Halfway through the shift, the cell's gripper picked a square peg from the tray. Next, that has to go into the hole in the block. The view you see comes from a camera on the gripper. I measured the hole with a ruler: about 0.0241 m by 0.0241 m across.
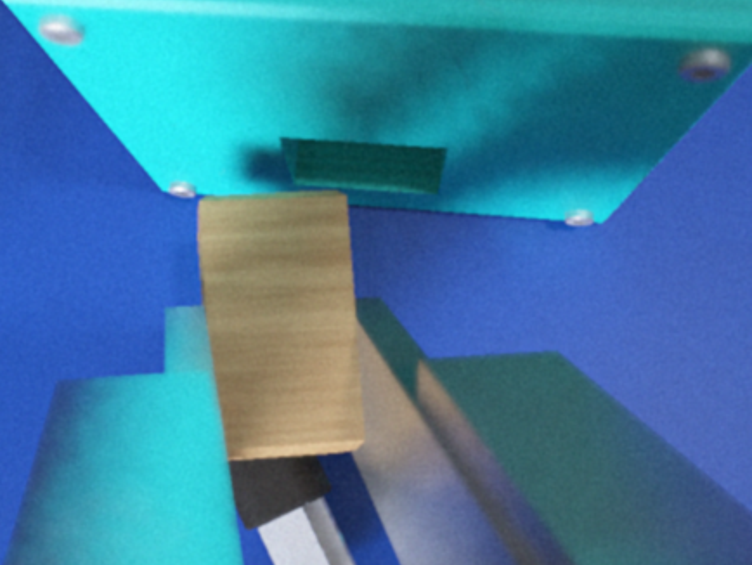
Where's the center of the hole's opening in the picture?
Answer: [364, 167]
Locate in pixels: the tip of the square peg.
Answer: [266, 210]
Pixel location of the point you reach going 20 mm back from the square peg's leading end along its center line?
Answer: [275, 339]
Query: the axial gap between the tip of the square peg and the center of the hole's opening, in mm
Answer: 8.1
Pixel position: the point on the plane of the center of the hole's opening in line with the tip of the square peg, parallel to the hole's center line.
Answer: [272, 158]
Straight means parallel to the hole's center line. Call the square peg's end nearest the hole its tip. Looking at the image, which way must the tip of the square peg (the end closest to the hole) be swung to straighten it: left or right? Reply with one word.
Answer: right
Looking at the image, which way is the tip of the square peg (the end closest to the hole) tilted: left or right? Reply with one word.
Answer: left
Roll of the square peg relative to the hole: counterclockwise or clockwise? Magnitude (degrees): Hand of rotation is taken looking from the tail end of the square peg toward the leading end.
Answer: 12° clockwise
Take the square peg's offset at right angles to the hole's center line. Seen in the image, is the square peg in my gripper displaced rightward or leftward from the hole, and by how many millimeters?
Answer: Leftward, 14.3 mm
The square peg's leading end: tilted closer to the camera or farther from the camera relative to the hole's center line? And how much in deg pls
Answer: 1° farther
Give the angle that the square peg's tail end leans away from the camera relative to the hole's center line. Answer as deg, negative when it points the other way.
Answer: -1
